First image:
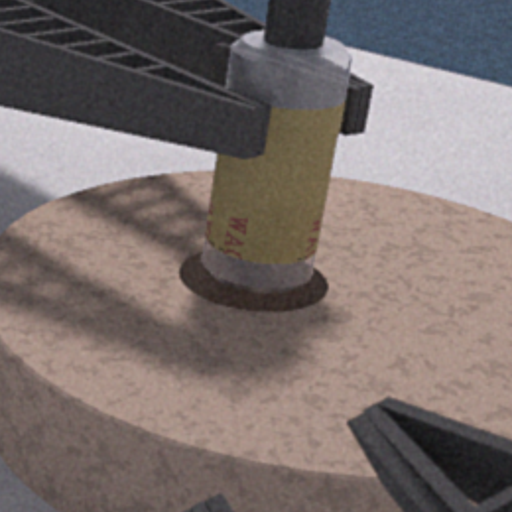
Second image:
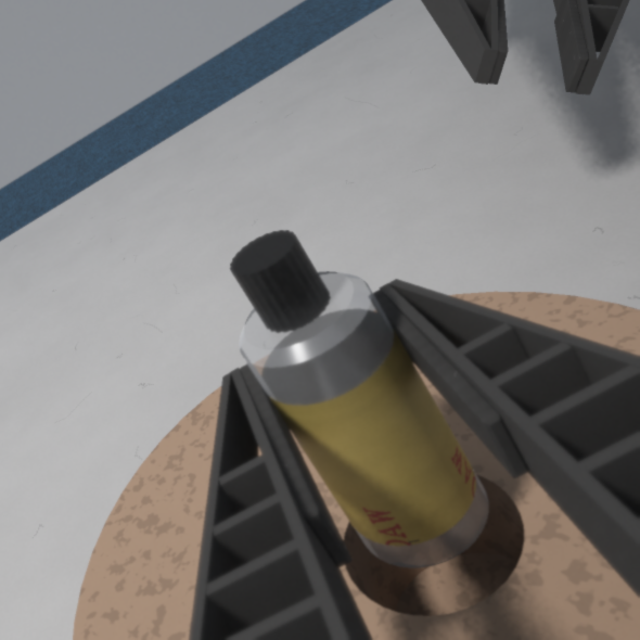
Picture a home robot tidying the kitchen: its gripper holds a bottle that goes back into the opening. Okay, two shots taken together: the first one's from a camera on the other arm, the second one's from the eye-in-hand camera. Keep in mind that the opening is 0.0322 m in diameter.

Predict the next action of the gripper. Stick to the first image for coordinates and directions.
It's lined up and straight, so push it straight in.
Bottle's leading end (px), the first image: [255, 273]
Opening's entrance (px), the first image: [252, 278]
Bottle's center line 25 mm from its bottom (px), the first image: [272, 165]
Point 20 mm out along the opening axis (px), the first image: [263, 193]
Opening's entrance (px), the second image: [427, 536]
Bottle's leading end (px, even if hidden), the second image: [425, 519]
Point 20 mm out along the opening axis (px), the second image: [384, 457]
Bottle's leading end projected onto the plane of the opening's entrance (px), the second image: [429, 527]
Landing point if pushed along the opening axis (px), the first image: [254, 281]
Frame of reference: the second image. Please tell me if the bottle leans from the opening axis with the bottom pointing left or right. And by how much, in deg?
2.0 degrees right
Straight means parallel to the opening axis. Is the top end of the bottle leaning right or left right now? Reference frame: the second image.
Left
